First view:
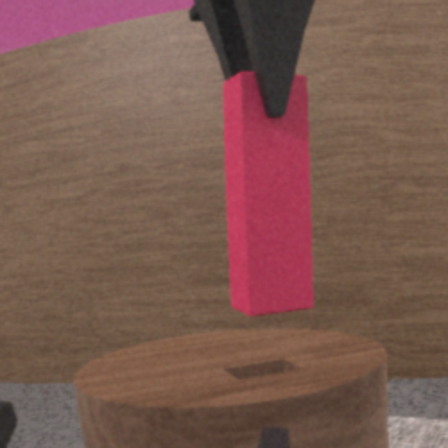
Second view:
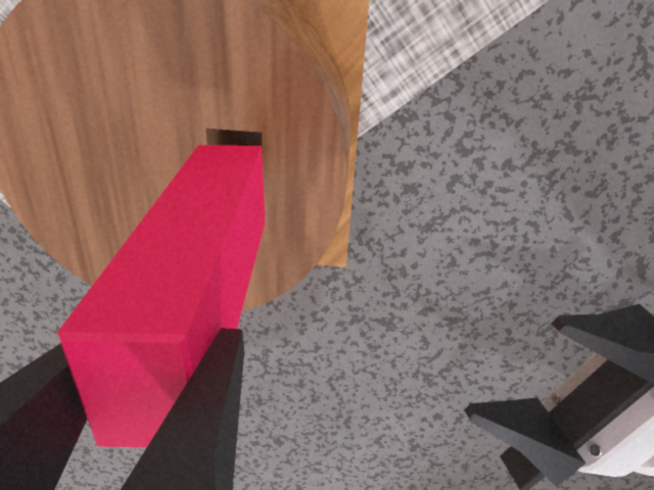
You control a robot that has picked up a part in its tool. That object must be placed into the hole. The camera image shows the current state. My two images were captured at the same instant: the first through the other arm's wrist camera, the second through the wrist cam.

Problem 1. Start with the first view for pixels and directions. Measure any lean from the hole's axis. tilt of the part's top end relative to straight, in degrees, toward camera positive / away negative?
+3°
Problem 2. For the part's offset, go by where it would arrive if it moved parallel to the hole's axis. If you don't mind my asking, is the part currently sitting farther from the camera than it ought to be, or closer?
closer
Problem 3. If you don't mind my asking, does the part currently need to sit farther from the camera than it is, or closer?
farther
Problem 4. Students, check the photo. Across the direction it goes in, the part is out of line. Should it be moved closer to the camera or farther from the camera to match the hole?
Farther
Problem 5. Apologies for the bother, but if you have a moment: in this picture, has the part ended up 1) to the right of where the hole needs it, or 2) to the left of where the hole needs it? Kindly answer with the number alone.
1
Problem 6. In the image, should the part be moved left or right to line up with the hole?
Left
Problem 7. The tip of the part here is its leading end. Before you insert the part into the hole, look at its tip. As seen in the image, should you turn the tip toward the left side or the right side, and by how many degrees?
The right side, 2 degrees
